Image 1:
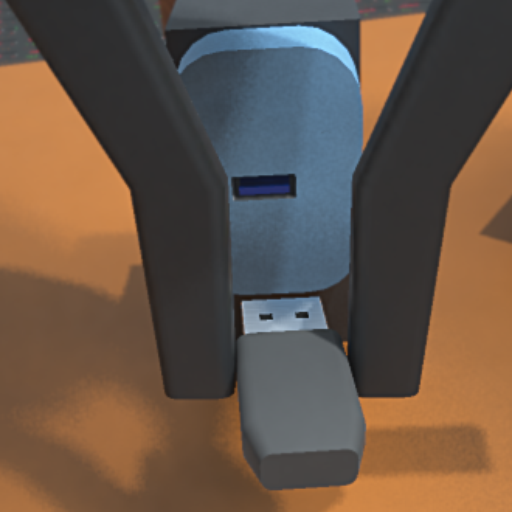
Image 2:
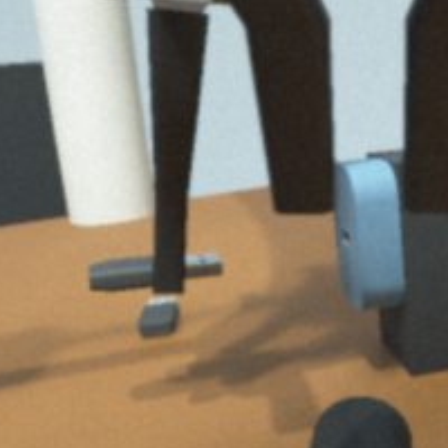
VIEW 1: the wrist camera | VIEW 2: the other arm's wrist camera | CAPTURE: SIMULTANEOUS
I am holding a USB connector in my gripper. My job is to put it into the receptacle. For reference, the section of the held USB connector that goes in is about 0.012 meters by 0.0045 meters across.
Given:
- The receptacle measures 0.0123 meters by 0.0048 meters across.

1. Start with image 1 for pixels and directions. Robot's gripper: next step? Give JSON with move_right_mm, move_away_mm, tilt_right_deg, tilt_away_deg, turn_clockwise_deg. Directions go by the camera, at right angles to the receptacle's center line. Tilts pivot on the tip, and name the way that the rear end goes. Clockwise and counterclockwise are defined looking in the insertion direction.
{"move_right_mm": -3.2, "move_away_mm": -1.9, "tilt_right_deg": -5, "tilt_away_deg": 3, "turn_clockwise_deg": -2}
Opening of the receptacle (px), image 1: x=264, y=187
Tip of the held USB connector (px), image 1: x=280, y=311
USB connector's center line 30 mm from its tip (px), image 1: x=301, y=424
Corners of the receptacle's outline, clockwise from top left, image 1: x=230, y=177, x=295, y=173, x=296, y=198, x=232, y=201
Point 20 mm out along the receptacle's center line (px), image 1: x=262, y=235
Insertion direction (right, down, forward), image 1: [0.00, -0.63, 0.77]
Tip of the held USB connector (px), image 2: x=219, y=263
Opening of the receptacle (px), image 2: x=345, y=238
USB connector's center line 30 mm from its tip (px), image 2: x=121, y=274
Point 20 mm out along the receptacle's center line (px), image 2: x=286, y=246
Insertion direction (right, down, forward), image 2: [0.97, -0.13, 0.22]
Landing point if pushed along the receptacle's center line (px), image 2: x=348, y=246
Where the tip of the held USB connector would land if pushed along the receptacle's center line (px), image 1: x=280, y=197
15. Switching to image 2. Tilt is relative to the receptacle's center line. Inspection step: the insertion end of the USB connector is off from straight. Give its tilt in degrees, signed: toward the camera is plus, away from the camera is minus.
-6°
